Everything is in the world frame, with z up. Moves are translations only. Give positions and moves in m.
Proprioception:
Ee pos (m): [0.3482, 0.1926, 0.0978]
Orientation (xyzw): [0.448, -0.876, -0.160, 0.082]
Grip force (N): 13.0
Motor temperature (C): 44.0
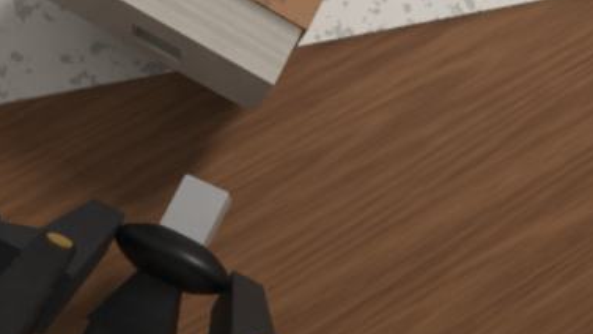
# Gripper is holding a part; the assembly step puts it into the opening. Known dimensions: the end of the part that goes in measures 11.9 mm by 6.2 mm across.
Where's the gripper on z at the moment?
0.0978
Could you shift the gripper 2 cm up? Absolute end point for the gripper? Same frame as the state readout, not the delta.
[0.3482, 0.1926, 0.1178]
